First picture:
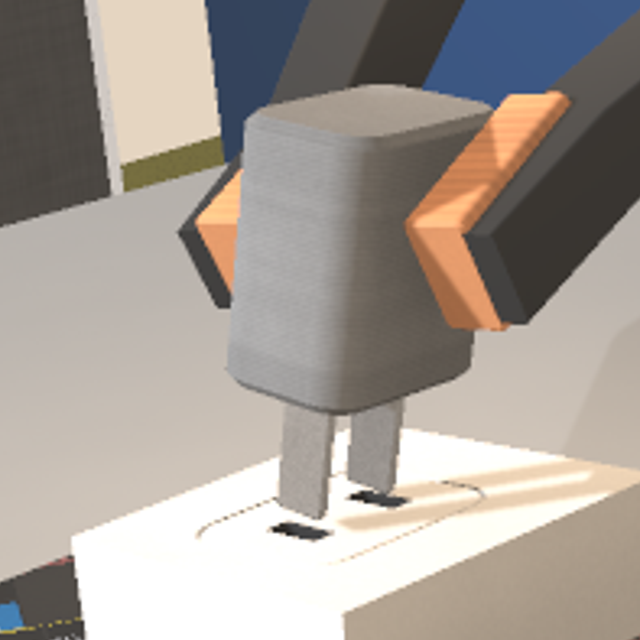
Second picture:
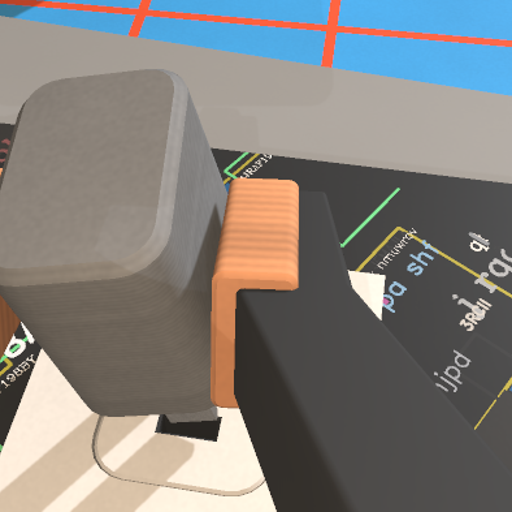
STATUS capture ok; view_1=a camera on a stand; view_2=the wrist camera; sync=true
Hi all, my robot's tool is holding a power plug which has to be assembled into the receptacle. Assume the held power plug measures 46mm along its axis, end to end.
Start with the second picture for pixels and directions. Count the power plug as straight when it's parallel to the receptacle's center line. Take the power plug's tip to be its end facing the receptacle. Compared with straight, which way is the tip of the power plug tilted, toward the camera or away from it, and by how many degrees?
Away from the camera, 2°
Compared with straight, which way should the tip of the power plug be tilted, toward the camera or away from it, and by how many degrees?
Toward the camera, 2°
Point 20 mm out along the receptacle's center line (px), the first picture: (322, 352)
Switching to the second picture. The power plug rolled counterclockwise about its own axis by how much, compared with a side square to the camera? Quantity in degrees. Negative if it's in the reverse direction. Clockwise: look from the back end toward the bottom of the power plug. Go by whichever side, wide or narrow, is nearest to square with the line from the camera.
-30
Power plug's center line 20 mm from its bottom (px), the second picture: (158, 296)
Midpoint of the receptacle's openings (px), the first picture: (339, 515)
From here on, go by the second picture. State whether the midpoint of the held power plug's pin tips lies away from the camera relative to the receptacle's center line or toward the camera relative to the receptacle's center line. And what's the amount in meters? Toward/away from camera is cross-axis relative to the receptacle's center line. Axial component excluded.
0.0003 m away
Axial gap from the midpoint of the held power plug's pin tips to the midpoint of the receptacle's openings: 0.0020 m
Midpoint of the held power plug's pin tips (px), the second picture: (199, 372)
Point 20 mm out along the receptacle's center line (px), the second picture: (190, 297)
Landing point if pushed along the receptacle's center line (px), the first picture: (337, 515)
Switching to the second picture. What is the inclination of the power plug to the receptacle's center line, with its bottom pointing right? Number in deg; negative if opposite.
+11
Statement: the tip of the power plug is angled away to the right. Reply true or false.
true
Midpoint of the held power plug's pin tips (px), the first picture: (335, 499)
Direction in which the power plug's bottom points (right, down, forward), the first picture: [-0.01, 0.91, 0.42]
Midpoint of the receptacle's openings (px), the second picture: (199, 382)
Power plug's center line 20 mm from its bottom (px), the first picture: (351, 338)
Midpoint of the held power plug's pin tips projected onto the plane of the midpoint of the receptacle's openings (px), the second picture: (199, 380)
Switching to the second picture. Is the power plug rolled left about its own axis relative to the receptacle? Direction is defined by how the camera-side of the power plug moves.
No
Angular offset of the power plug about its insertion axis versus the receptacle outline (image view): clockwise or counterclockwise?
counterclockwise
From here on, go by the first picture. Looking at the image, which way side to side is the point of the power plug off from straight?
Left
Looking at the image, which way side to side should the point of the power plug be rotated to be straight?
Right
